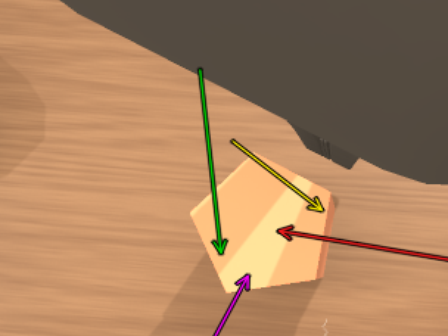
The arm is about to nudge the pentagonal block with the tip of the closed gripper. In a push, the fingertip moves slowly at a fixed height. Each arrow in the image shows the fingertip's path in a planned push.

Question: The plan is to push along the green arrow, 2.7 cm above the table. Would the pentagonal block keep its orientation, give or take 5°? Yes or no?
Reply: No
